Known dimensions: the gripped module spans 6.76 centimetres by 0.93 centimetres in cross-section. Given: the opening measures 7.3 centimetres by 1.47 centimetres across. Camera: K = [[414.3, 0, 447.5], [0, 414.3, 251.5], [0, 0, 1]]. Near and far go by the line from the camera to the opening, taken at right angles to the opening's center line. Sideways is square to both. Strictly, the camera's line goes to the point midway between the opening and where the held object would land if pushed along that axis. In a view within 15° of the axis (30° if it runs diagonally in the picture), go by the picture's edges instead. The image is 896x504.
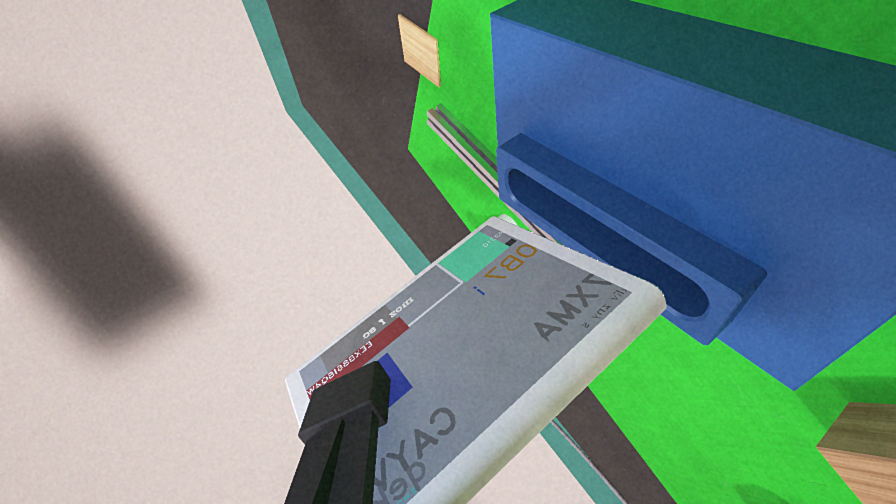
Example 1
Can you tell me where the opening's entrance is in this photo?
(588, 235)
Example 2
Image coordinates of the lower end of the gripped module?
(561, 253)
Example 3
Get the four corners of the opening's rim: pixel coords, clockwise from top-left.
(505, 164), (713, 296), (693, 326), (507, 196)
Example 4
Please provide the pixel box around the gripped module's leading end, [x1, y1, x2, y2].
[494, 218, 665, 304]
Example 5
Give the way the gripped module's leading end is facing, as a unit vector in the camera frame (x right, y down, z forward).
[0.77, -0.60, 0.23]
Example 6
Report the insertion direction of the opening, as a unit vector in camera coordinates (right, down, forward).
[0.79, -0.54, 0.30]
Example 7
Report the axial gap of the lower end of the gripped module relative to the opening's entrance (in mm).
11.0
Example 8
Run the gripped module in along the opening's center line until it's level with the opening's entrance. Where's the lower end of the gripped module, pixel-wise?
(587, 233)
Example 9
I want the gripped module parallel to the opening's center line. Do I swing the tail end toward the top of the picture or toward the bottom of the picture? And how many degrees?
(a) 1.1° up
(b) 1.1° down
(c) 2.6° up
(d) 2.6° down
c
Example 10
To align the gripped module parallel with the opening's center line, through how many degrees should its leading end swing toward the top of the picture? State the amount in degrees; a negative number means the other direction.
-2.6
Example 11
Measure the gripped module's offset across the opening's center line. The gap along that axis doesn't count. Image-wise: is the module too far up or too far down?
Too far up
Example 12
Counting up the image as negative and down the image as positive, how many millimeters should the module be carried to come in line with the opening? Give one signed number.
+0.7 mm
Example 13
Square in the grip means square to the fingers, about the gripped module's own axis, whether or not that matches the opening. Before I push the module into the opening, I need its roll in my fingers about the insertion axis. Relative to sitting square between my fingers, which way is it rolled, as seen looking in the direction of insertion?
Clockwise
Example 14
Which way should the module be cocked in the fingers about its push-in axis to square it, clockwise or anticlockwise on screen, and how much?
anticlockwise, 12.3°
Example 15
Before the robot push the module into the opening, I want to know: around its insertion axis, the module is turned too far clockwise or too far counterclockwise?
Too far counterclockwise
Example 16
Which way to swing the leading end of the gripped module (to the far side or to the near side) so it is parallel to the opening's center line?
far side
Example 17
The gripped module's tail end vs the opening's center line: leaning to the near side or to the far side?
far side
